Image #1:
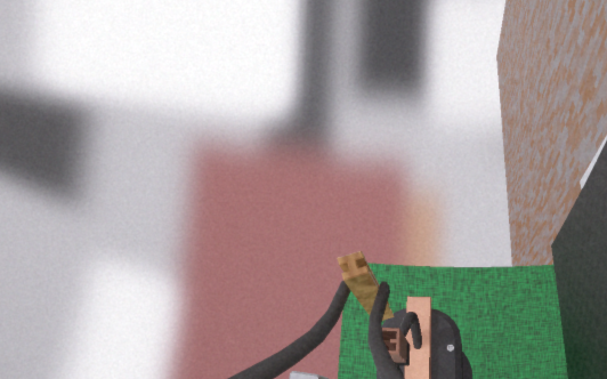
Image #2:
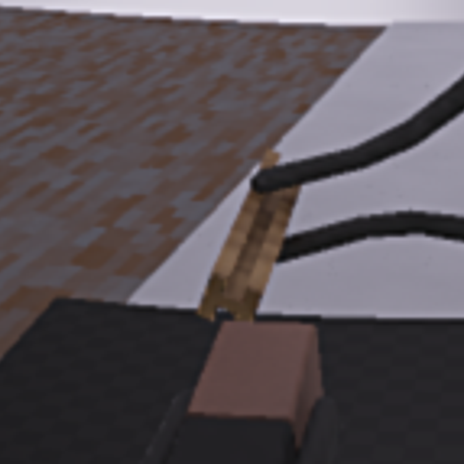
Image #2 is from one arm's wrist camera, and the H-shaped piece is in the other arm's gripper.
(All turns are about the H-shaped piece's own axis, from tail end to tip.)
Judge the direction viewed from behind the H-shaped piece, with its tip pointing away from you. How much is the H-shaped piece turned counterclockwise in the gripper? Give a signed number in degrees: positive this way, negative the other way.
+23
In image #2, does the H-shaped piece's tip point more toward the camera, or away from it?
Toward
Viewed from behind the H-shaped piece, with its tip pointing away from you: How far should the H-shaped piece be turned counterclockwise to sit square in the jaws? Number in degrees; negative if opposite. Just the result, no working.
-23
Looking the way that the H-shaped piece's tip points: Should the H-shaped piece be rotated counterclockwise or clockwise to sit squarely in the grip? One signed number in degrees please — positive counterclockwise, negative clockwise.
-23
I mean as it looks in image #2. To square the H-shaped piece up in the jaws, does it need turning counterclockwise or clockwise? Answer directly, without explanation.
Counterclockwise
